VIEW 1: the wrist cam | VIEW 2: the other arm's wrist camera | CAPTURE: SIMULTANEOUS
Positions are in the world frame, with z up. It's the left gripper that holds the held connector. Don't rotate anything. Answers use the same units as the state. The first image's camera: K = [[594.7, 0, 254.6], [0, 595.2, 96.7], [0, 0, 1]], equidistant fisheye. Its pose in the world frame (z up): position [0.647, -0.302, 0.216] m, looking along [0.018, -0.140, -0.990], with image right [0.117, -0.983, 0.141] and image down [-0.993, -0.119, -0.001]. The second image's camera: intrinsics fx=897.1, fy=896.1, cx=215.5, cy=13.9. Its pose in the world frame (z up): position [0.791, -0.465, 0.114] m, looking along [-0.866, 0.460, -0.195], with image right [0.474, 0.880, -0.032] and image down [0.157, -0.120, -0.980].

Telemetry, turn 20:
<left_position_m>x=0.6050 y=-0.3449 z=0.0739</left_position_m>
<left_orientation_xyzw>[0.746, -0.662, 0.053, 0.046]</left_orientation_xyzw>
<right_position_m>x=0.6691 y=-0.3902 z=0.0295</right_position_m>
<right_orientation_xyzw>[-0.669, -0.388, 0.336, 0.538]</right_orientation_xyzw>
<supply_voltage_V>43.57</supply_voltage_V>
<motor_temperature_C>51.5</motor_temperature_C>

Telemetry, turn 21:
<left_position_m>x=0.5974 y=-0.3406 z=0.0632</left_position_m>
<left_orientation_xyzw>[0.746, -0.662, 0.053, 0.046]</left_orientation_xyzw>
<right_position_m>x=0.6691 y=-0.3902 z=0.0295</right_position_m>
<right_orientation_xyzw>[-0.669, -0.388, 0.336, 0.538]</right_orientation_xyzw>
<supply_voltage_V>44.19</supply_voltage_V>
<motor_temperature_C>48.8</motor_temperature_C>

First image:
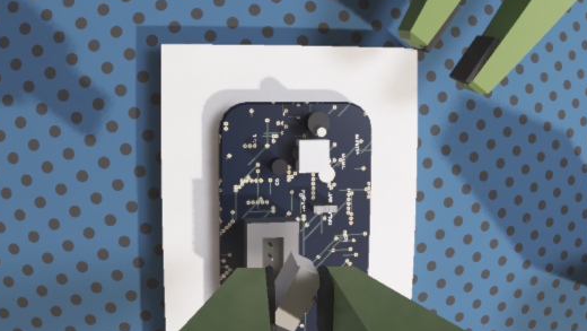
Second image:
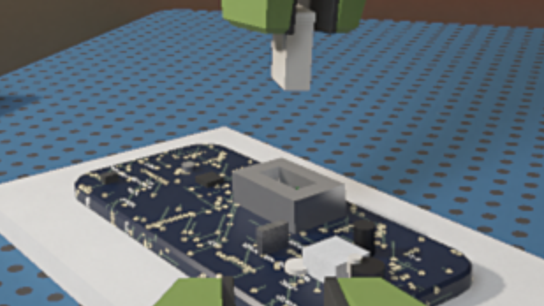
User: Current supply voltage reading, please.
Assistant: 44.19 V
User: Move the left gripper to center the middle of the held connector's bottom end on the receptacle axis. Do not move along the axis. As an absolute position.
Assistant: x=0.5955 y=-0.3408 z=0.0632
